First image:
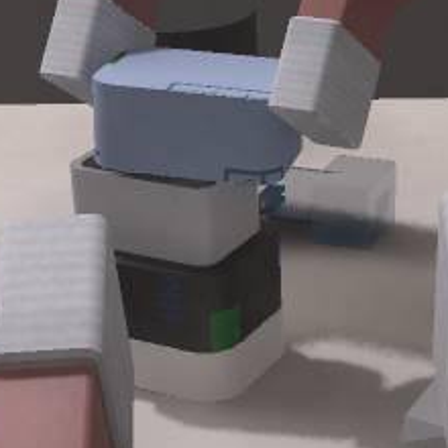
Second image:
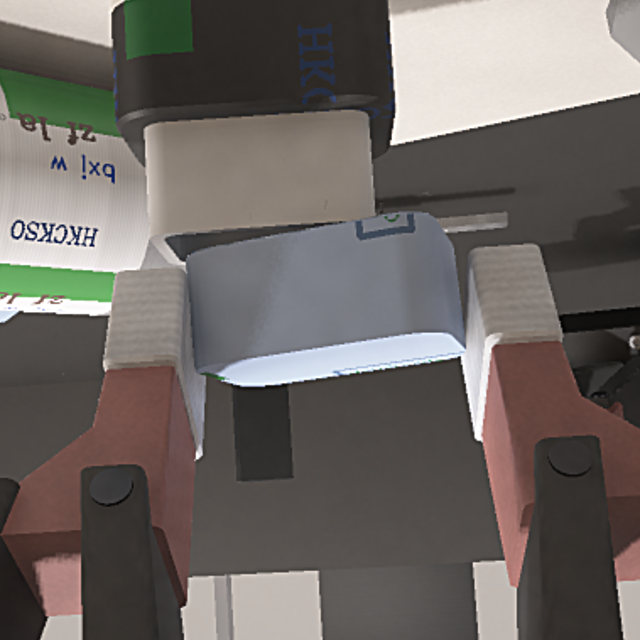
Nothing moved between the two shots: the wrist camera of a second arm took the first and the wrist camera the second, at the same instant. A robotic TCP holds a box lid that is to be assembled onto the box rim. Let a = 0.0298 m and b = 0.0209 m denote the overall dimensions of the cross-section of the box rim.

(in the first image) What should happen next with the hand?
Tilt the box lid's tail end 3.8° left, pivoting on its leading end. Roll it 14.8° clockwise, as seen from its tail end. Shift the box lid 6.7 mm left and 3.9 mm to the far side. Then push it straight on.
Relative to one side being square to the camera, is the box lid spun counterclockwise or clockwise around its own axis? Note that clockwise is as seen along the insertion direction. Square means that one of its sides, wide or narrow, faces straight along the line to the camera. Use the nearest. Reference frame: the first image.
clockwise
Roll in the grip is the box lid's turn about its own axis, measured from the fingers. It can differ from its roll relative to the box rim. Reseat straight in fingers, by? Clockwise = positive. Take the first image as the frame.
+14.8°
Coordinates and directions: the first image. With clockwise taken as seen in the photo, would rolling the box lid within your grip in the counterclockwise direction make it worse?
Yes
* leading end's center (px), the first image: [200, 155]
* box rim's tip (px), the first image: [163, 158]
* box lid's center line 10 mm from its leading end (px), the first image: [200, 101]
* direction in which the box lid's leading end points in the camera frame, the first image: [-0.03, 0.89, 0.45]
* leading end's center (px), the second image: [323, 252]
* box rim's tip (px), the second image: [266, 244]
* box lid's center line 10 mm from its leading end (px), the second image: [330, 323]
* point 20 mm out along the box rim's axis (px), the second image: [275, 388]
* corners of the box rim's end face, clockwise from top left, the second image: [144, 234], [377, 219], [371, 253], [172, 266]
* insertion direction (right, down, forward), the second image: [-0.06, -0.99, 0.10]
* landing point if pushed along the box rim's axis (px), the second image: [322, 240]
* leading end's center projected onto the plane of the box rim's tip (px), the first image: [200, 164]
